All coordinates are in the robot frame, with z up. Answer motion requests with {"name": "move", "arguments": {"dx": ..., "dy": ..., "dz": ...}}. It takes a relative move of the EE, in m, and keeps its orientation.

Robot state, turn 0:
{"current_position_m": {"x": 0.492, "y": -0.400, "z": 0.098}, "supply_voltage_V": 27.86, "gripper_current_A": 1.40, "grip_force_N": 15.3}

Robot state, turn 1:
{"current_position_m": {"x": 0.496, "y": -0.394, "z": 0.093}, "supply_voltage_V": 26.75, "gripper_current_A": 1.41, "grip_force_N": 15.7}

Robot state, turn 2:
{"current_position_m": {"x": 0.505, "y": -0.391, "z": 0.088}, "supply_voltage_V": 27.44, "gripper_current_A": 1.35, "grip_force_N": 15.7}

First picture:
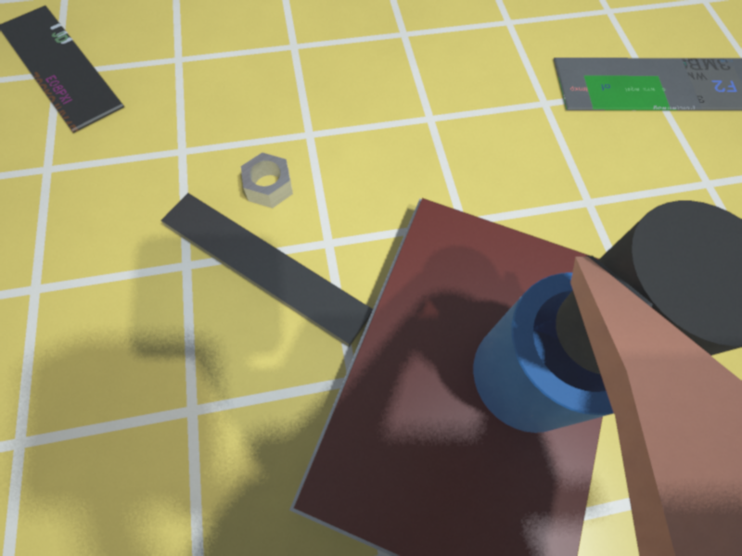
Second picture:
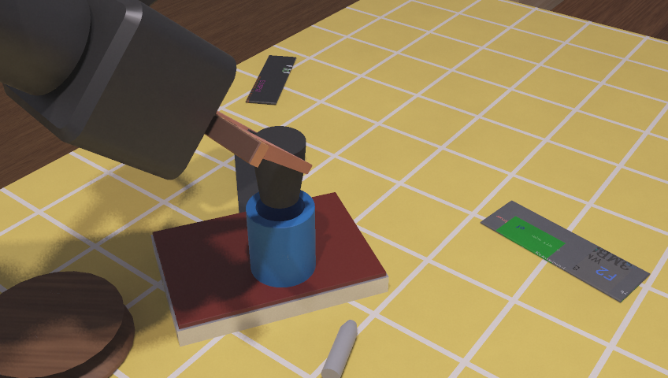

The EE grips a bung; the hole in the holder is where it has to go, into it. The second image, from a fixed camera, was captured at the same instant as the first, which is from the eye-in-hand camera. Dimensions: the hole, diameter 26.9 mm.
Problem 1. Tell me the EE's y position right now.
-0.391
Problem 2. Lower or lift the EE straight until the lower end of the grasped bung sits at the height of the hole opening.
{"name": "move", "arguments": {"dx": 0.000, "dy": 0.000, "dz": -0.007}}
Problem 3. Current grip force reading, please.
15.7 N
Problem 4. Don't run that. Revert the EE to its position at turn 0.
{"name": "move", "arguments": {"dx": -0.013, "dy": -0.009, "dz": 0.010}}
